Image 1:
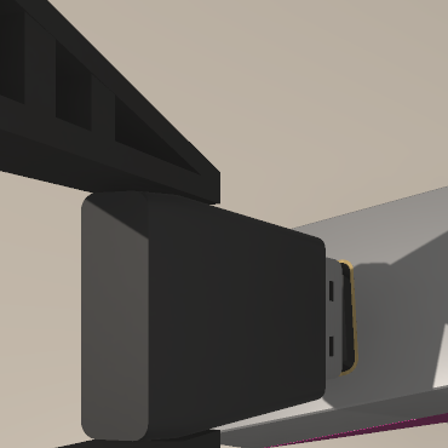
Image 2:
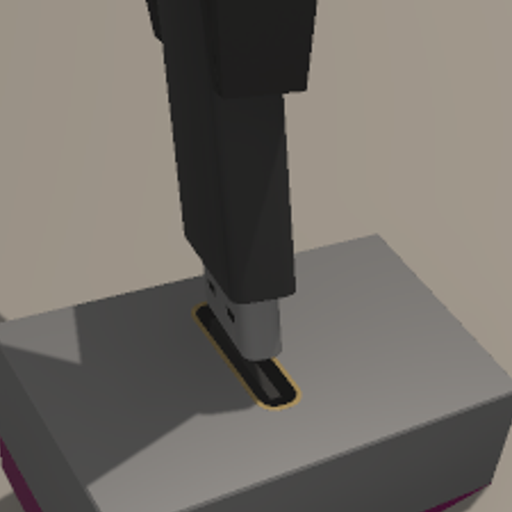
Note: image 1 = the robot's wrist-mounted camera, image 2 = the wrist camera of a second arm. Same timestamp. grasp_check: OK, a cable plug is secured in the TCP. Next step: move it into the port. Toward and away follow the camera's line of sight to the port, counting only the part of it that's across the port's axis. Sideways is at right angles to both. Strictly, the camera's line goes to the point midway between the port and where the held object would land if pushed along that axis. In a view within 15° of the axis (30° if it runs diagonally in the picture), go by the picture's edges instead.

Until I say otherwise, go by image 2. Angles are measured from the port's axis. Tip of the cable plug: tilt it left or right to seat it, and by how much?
Left by 10°
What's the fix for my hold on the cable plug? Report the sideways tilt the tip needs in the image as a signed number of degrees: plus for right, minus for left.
-10°
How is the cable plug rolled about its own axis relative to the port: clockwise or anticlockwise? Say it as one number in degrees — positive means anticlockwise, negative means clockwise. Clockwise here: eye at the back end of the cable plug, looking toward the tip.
-12
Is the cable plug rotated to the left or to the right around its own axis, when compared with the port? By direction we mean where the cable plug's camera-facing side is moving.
Left
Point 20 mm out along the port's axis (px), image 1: (283, 281)
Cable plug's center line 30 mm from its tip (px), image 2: (225, 133)
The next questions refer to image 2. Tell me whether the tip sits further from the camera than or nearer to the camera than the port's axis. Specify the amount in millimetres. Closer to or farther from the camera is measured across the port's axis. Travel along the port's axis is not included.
Further, 2 mm
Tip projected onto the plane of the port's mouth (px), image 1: (338, 324)
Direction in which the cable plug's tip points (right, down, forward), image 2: [-0.03, 0.86, 0.50]
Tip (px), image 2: (243, 326)
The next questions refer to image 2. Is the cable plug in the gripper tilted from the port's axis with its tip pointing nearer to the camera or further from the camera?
Nearer
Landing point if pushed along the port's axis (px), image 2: (241, 344)
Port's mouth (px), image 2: (245, 352)
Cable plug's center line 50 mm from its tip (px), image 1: (128, 316)
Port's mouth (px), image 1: (339, 316)
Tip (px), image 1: (329, 318)
